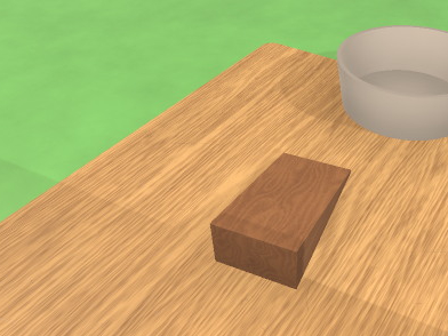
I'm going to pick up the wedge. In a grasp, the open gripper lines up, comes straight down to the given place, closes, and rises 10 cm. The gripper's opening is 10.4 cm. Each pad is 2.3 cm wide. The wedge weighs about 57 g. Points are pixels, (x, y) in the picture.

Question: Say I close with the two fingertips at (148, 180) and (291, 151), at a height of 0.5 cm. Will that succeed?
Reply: No
